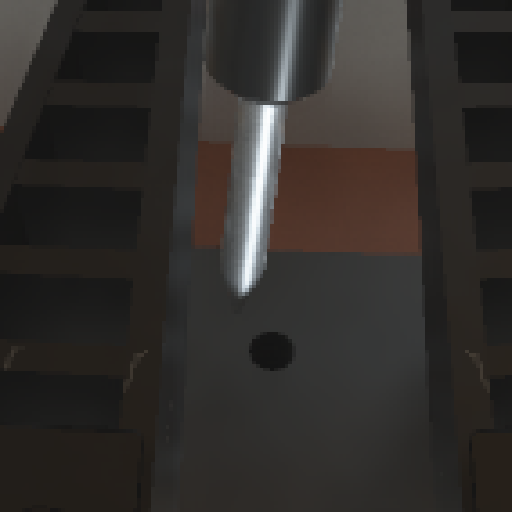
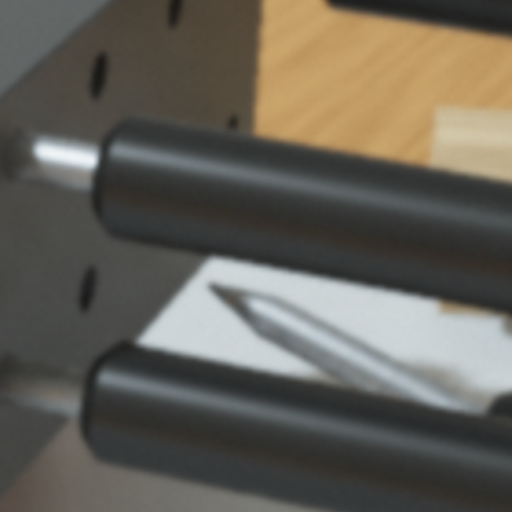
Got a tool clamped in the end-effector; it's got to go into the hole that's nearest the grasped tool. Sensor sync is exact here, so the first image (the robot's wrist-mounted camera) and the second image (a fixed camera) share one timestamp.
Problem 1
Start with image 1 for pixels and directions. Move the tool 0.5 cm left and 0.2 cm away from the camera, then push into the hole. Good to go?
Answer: No. That move goes the wrong way. Tilt the tool's tail end 17.4° towards the camera, pivoting on its tip. Move the tool 0.5 cm right and 0.2 cm away from the camera. Then guide it straight in.
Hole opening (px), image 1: (272, 350)
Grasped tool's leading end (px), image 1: (236, 311)
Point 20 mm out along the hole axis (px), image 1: (280, 273)
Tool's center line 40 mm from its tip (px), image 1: (271, 33)
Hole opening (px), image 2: (87, 288)
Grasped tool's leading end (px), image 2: (207, 284)
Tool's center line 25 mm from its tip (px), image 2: (405, 389)
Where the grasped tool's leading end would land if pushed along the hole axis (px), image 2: (102, 263)
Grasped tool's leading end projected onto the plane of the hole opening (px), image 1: (233, 358)

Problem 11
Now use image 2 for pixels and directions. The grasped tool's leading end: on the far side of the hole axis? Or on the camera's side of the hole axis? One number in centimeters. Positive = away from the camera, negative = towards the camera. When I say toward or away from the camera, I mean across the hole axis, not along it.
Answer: 0.4

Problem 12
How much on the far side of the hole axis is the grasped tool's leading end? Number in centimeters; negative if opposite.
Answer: 0.4

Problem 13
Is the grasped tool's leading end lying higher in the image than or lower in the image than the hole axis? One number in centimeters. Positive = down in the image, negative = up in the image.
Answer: -0.3

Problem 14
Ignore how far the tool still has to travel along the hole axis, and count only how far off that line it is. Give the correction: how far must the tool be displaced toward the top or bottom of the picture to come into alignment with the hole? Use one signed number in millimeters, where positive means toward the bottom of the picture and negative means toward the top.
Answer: +3 mm
